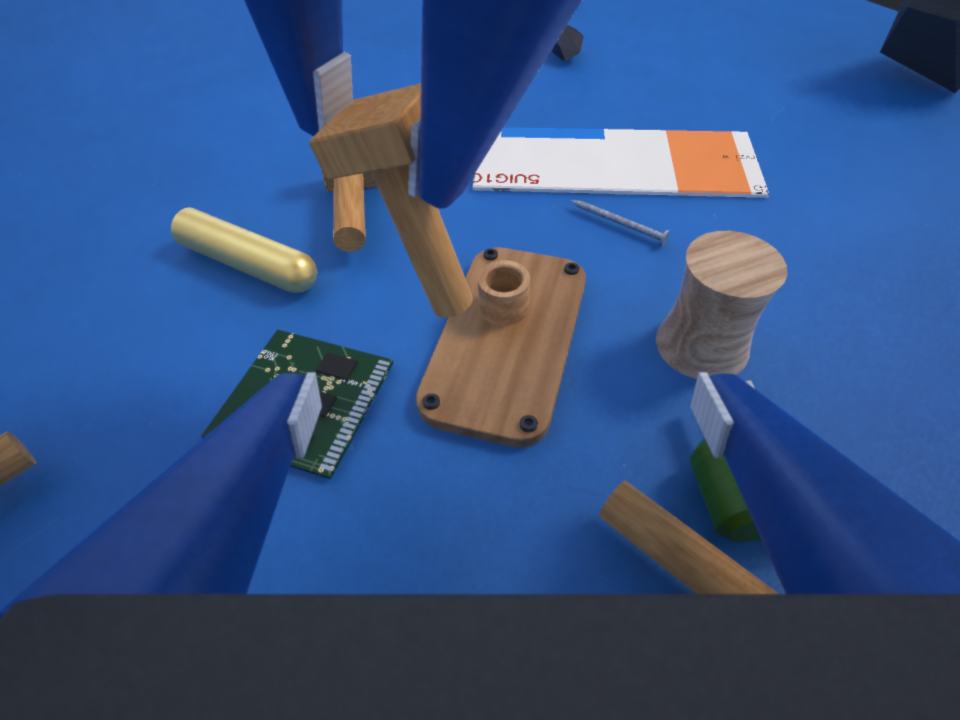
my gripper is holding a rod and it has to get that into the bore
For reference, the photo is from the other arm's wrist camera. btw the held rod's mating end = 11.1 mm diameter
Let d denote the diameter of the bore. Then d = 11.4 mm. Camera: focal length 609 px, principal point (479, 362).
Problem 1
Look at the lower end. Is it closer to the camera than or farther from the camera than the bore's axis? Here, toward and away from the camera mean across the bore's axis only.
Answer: Closer

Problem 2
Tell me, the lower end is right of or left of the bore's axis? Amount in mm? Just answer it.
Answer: 14.8 mm left

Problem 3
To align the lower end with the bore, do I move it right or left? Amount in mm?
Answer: 14.8 mm right

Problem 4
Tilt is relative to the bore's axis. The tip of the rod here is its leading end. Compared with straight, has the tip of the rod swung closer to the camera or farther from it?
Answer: closer

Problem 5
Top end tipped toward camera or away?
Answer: away

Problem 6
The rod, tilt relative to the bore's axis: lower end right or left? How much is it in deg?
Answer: 16° right

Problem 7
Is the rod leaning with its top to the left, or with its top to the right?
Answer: Top to the left
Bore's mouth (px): (504, 278)
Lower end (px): (453, 304)
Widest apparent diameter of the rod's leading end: 41 px
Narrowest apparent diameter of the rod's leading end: 22 px
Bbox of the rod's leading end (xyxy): [433, 291, 472, 317]
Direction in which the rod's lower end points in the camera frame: [0.30, 0.72, 0.62]
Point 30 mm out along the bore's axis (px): (505, 197)
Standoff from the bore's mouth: 14.3 mm
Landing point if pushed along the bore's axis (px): (455, 339)
